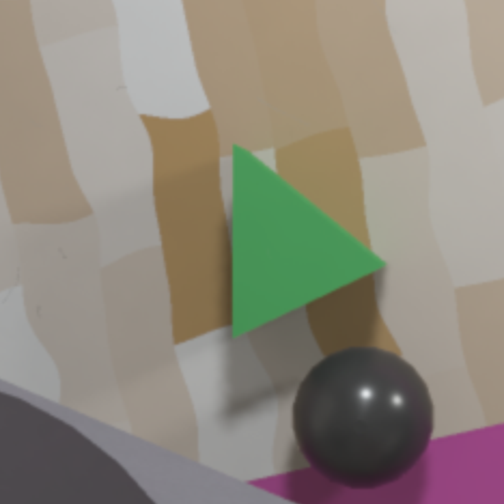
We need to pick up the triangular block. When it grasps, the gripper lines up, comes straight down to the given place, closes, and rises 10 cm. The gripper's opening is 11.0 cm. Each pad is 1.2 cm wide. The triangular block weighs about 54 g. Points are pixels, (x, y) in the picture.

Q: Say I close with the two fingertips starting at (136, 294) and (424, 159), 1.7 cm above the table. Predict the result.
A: It's held firmly, and lifts cleanly.
